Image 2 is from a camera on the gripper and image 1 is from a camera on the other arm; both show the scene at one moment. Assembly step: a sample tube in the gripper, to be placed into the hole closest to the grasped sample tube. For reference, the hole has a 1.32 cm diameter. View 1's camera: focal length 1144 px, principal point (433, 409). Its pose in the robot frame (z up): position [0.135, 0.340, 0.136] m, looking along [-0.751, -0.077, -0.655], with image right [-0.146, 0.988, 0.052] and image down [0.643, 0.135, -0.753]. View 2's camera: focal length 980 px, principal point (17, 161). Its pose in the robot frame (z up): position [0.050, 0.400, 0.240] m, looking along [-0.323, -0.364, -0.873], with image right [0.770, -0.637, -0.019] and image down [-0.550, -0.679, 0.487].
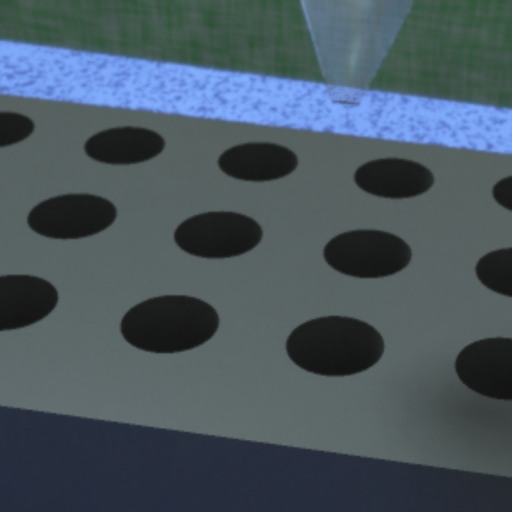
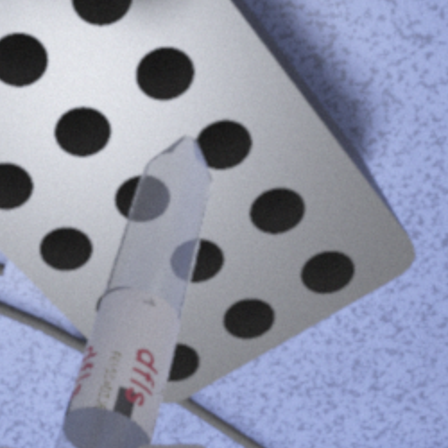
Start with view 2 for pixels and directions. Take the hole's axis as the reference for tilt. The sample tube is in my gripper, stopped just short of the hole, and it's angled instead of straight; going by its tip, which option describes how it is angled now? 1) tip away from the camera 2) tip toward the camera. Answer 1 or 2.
2
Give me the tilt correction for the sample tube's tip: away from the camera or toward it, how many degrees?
Away from the camera, 6°
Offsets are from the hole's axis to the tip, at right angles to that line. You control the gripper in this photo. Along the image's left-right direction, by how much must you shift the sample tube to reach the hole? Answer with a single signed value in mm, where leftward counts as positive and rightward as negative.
+0.8 mm
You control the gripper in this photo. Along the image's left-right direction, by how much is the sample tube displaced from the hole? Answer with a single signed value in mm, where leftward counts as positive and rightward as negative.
-0.8 mm
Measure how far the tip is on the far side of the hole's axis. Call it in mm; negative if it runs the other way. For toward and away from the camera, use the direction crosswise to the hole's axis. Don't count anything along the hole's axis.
-2.0
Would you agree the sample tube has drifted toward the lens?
Yes
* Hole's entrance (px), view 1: (335, 345)
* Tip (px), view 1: (345, 102)
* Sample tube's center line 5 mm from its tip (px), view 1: (349, 56)
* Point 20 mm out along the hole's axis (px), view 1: (334, 216)
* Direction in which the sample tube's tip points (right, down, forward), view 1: [-0.12, 0.92, 0.36]
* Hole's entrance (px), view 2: (164, 74)
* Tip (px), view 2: (187, 141)
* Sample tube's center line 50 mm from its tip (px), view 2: (131, 345)
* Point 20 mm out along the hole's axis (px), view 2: (176, 114)
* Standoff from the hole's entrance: 36.0 mm
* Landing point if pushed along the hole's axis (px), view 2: (166, 64)
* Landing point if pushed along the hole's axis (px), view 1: (344, 353)
